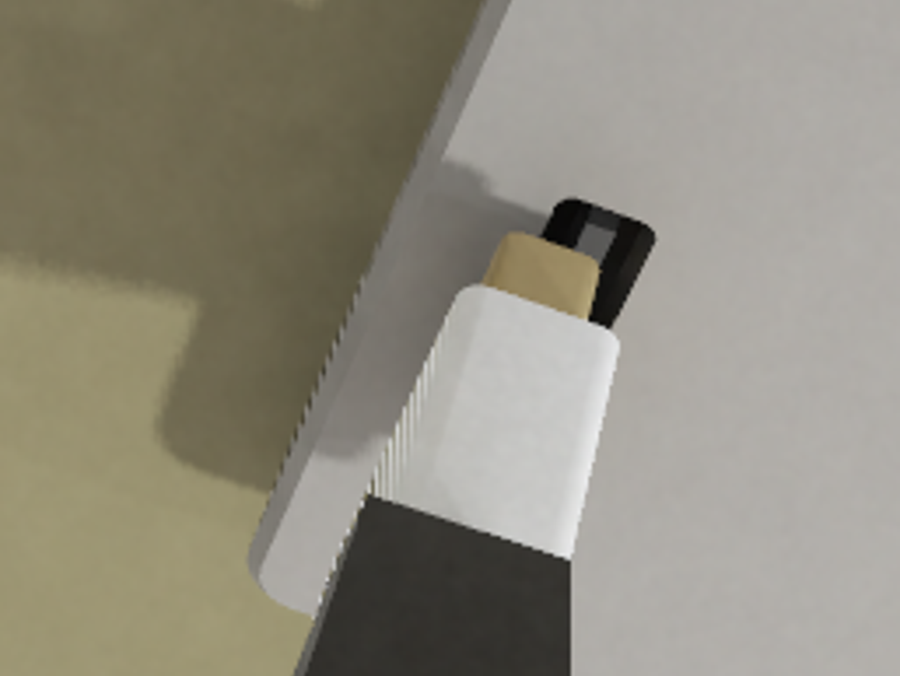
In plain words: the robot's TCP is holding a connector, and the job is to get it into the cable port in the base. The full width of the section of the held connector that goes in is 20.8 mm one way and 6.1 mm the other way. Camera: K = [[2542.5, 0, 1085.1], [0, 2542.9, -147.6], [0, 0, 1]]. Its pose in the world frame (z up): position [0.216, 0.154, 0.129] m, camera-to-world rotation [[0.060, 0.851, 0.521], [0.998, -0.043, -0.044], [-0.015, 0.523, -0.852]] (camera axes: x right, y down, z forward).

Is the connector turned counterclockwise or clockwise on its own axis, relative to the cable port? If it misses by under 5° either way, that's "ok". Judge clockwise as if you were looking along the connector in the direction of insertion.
ok
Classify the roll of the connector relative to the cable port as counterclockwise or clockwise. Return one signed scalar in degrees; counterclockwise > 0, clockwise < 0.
0
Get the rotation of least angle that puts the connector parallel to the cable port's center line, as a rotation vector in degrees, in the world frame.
[1, 0, 0]
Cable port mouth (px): (552, 330)
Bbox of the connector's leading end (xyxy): [398, 224, 606, 489]
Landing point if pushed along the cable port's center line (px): (508, 333)
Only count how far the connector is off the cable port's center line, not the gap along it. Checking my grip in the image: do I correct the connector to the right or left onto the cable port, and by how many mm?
Right, 3 mm
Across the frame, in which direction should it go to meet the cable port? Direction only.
right
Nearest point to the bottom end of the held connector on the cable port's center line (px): (545, 358)
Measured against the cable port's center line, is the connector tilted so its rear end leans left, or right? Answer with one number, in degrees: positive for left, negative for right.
-1
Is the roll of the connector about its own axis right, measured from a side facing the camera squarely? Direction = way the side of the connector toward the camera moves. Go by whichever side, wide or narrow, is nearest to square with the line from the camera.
Yes
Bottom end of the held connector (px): (499, 361)
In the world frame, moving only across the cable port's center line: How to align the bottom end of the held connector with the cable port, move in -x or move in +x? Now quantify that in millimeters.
0 mm
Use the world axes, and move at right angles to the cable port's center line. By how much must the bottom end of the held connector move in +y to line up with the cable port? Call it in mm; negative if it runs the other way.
+3
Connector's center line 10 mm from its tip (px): (464, 482)
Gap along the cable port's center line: 2 mm
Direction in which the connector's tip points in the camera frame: [0.00, -0.52, 0.85]
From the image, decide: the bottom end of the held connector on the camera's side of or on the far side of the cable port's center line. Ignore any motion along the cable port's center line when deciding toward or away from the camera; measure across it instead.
Far side
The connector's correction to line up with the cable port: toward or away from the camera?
Toward
